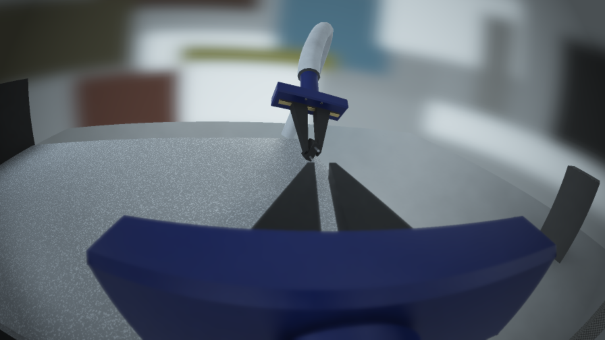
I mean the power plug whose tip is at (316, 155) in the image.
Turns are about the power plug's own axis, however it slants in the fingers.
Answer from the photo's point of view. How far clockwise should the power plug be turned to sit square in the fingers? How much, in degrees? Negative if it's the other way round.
-13.6
